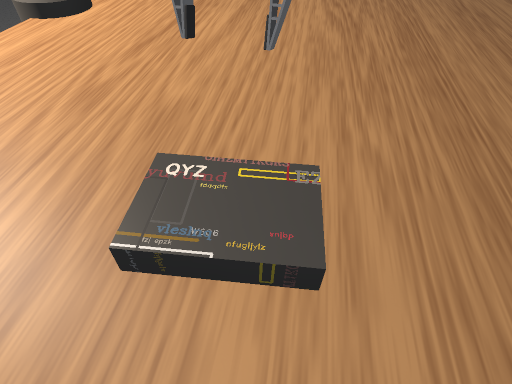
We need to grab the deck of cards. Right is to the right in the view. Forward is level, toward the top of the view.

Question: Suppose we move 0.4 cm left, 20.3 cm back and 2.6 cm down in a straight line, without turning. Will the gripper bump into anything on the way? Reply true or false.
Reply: true
